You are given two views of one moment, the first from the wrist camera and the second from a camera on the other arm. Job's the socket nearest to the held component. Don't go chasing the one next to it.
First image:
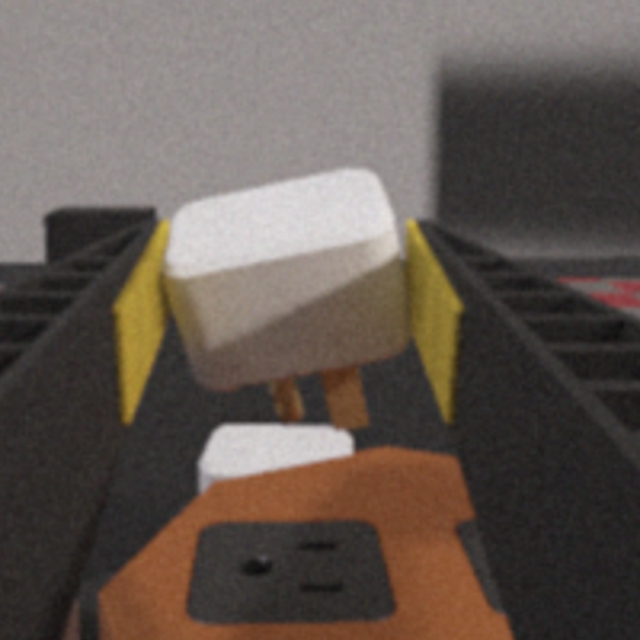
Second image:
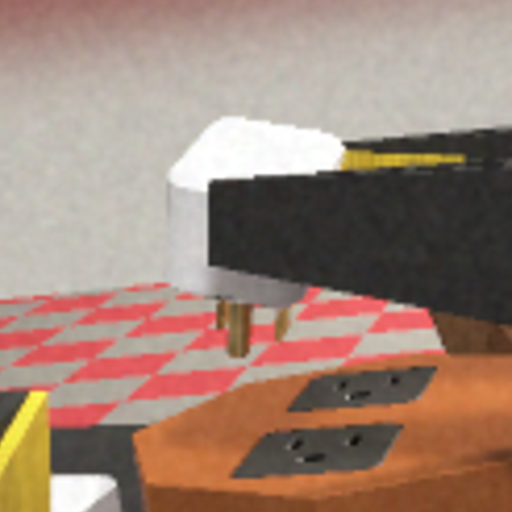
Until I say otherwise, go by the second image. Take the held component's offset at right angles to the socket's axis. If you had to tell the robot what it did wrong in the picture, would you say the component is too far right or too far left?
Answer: I'd say it's too far left.
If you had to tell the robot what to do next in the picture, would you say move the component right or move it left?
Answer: I'd say move it right.
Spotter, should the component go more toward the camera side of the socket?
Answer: Yes
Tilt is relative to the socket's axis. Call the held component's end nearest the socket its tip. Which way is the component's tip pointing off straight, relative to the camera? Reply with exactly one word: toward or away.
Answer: away
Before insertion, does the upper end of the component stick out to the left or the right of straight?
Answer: right
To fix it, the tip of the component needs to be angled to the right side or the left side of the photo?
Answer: It needs to be angled to the right side.
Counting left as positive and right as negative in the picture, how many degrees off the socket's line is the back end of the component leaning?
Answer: -12°
